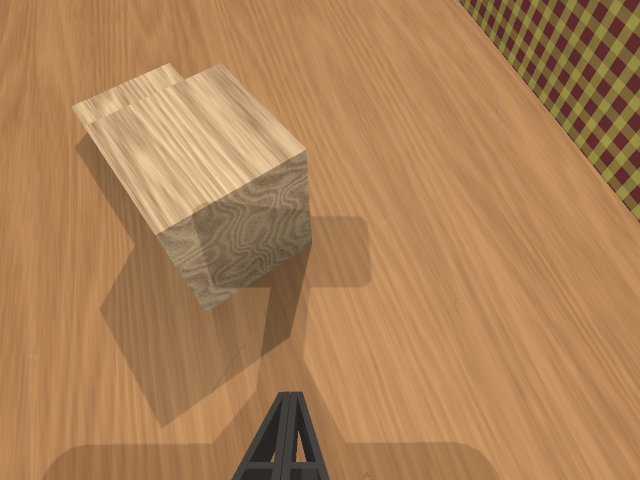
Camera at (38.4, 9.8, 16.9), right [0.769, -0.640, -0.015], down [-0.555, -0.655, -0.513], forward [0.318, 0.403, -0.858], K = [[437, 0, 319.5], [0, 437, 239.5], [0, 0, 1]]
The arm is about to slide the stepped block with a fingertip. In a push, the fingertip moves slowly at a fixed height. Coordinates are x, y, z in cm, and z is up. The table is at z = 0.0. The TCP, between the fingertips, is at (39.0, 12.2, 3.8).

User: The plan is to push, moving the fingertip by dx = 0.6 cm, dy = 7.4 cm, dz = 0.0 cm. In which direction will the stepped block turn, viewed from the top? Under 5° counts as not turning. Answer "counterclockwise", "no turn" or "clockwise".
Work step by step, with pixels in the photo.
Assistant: The push goes from (291, 408) to (178, 228).
In the photo, it goes mostly up.
The center of mass is at (195, 174). Projected to the push's height, it's at (186, 152).
The push's line passes left of the center of mass.
Pushing up, left of the center of mass, turns it clockwise.
Answer: clockwise

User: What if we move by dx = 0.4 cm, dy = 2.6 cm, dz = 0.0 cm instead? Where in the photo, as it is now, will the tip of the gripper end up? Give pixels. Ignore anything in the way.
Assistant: (251, 330)

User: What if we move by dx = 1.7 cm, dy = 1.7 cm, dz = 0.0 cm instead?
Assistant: (299, 326)
